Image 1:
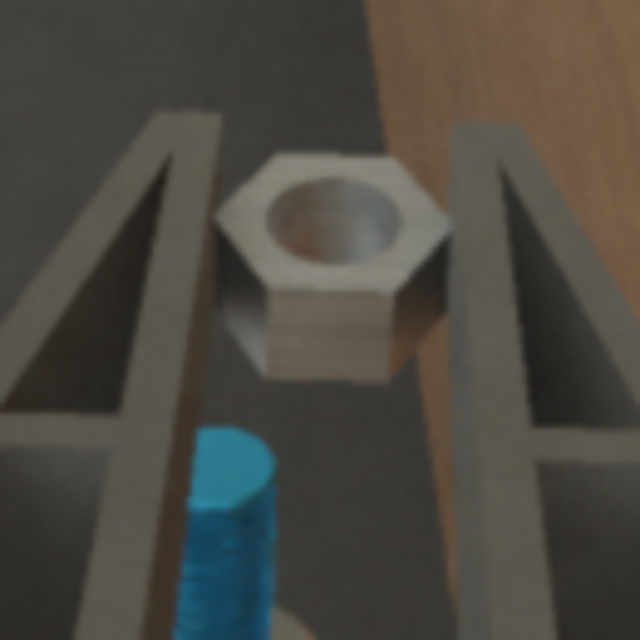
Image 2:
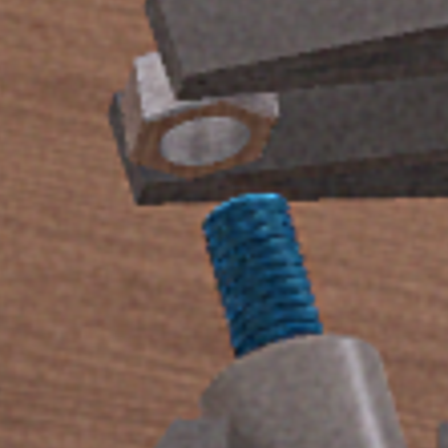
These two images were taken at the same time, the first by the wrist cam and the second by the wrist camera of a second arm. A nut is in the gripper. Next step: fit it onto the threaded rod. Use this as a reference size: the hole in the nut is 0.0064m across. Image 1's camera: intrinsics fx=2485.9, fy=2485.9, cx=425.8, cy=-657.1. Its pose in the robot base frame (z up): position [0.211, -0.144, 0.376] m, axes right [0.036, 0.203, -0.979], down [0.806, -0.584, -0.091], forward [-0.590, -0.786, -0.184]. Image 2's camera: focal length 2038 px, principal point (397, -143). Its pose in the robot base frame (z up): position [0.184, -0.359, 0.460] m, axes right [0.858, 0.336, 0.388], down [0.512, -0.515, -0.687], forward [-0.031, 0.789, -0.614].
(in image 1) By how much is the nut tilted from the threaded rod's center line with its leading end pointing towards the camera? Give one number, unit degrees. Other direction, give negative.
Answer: -5
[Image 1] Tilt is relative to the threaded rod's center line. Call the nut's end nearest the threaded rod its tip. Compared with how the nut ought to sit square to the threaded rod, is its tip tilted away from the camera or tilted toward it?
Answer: Away from the camera
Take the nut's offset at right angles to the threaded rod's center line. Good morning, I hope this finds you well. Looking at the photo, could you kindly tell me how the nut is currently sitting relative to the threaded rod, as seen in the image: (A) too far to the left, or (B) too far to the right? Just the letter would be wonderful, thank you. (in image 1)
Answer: B
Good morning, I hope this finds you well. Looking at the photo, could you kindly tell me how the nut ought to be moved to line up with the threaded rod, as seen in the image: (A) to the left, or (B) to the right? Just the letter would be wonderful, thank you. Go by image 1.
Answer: A
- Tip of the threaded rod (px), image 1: (215, 464)
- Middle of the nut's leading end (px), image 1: (329, 312)
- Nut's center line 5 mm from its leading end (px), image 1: (333, 222)
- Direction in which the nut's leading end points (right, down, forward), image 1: [-0.05, 0.95, 0.30]
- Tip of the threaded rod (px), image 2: (244, 214)
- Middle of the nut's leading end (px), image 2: (204, 141)
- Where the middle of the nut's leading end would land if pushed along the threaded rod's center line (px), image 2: (233, 251)
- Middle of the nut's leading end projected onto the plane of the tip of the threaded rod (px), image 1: (322, 473)
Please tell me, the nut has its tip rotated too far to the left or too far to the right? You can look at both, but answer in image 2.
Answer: Too far to the left.
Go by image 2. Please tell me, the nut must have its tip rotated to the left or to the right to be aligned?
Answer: To the right.
